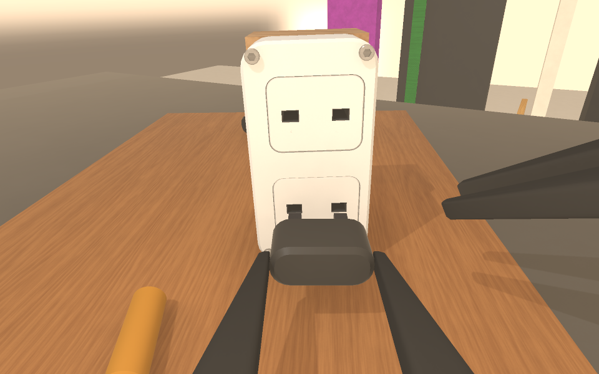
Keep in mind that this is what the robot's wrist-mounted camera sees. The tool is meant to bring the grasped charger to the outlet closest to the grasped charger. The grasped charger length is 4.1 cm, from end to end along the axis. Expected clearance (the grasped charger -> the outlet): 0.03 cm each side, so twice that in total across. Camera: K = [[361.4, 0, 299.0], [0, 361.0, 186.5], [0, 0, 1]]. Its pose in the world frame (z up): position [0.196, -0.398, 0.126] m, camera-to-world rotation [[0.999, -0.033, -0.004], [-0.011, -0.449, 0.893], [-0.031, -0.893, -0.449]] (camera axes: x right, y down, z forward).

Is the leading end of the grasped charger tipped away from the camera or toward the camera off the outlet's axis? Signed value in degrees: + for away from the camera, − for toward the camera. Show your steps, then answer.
If it were straight, the grasped charger would be seen about 31° from end-on
It's seen about 31° from end-on
Its back end leans 31 - 31 = 0°
Answer: 0
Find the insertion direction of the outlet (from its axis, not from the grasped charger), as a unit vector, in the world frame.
[0.00, 1.00, 0.00]
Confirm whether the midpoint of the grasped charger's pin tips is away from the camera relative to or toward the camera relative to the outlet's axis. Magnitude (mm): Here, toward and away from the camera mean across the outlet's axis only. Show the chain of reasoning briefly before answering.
Leading end at (317, 216), outlet at (316, 208)
Gap along the axis ≈ 2.6 mm
Pushed straight in, it lands at (317, 213)
Its miss has a component of 5.2 px away from the camera
Scale that way ≈ 1.74 px/mm
Offset = 5.2 / 1.74 = 3.0 mm
Answer: away, 3.0 mm
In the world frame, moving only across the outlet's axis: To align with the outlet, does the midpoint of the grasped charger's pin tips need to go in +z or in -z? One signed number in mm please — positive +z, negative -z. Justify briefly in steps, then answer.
Move right ≈ 0.0 mm, along [1.00, 0.00, 0.08]
Move away from the camera ≈ -3.0 mm, along [0.08, 0.00, -1.00]
z: 0.0 × 0.08 + -3.0 × -1.0 = 3.0 mm
Answer: 3.0
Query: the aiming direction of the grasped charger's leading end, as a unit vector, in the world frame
[0.01, 1.00, 0.00]
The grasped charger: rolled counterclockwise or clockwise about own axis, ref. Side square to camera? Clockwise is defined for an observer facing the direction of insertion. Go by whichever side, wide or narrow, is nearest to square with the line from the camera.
clockwise
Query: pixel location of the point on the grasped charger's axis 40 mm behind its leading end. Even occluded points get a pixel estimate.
(322, 268)
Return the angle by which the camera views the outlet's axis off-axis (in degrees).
30°
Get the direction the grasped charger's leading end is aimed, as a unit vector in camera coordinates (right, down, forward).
[0.00, -0.45, 0.90]
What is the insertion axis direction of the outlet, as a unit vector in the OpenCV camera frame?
[-0.01, -0.45, 0.89]
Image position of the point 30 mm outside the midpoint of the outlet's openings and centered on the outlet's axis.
(320, 244)
